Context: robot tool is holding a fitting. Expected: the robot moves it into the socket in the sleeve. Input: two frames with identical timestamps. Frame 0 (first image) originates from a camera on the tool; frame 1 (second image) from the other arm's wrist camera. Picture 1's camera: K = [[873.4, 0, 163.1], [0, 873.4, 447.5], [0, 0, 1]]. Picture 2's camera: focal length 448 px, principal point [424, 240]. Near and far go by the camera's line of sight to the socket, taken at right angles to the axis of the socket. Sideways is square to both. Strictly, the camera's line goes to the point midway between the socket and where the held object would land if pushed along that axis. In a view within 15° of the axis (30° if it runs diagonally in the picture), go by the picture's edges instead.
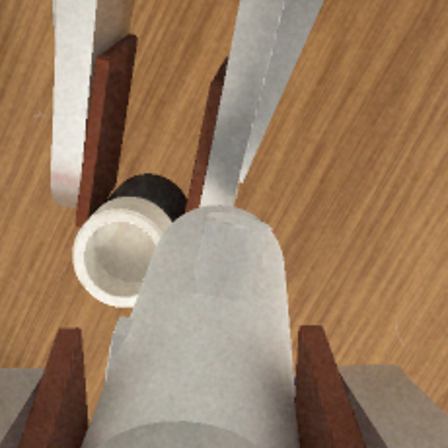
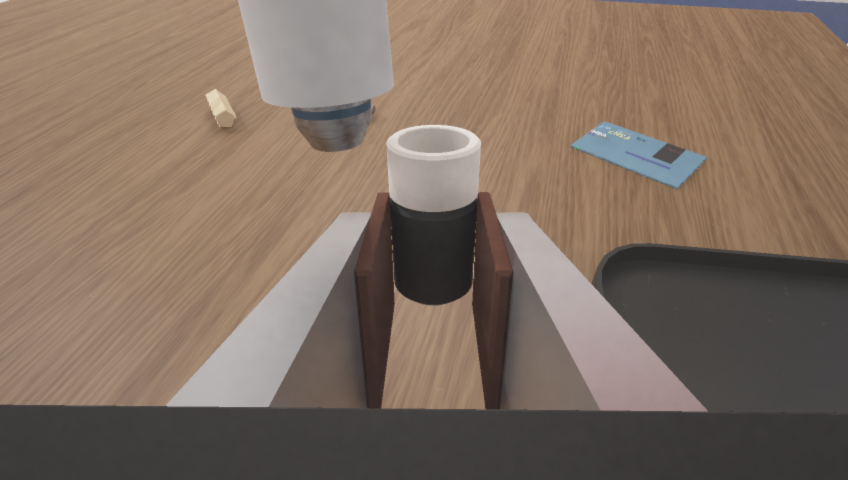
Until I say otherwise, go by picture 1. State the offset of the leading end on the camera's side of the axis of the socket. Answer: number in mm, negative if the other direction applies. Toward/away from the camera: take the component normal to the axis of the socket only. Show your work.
Picture 1: leading end at [219, 255], socket at [120, 260]
Picture 2: leading end at [337, 142], socket at [433, 139]
Let g be the gap along the axis, d the offset away from picture 1's camera, and s the offset to the right in picture 1
s ≈ 10.4 mm
In picture 1 it looks -7.1 mm out along the axis: 0.33 g + 0.93 d - 0.14 s = -7.1
In picture 2 it looks -0.3 mm out along the axis: 0.94 g + 0.33 d + 0.08 s = -0.3
Solving: g = 1.1 mm, d = -6.4 mm
So: 6.4

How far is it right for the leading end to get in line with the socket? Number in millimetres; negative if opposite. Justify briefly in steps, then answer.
Leading end at [219, 255], socket at [120, 260]
Gap along the axis ≈ 0.9 mm
Pushed straight in, it lands at [220, 253]
Its miss has a component of 86.8 px right
Scale that way ≈ 8.31 px/mm
Offset = 86.8 / 8.31 = 10.4 mm
So: -10.4

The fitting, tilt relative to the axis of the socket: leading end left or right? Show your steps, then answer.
Leading end at [219, 255]
30 mm back along its center line: [206, 352]
If it were straight, that would be at [192, 347]
The difference has a component of 15.0 px right
At about 11.25 px/mm, that's 15.0 / 11.25 = 1.3 mm
Its back end leans asin(1.3 / 30) = 2° that way, so its leading end points left
So: left
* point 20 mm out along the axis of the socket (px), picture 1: [85, 314]
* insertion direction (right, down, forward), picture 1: [0.14, -0.46, 0.87]
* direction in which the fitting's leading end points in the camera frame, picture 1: [0.10, -0.48, 0.87]
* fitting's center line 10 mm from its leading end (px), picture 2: [323, 55]
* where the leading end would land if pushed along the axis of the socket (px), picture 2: [338, 149]
